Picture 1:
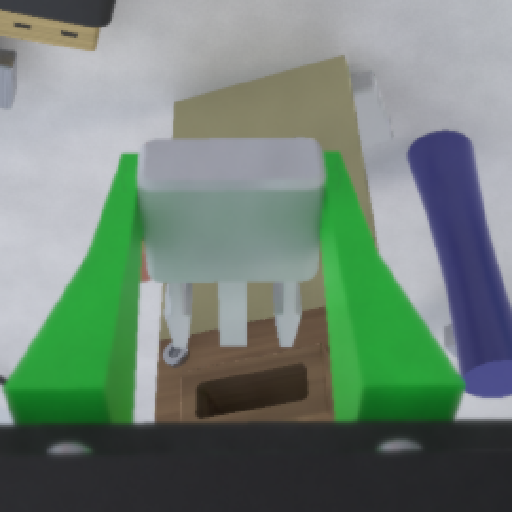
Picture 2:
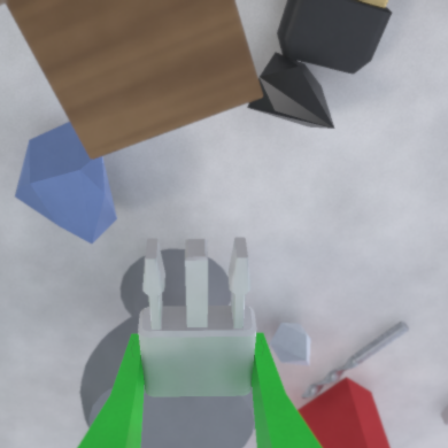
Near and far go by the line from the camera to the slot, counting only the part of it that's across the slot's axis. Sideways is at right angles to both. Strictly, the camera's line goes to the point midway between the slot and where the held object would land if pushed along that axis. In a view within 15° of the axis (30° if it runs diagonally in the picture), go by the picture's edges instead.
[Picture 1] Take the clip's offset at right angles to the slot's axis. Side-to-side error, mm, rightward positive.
3.7 mm
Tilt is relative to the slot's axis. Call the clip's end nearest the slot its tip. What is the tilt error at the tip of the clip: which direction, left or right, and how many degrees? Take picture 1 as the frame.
Left, 17.7°
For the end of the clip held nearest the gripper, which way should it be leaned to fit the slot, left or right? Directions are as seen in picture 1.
left
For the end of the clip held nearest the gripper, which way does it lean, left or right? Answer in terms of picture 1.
right
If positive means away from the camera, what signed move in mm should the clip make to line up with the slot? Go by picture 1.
+5.6 mm
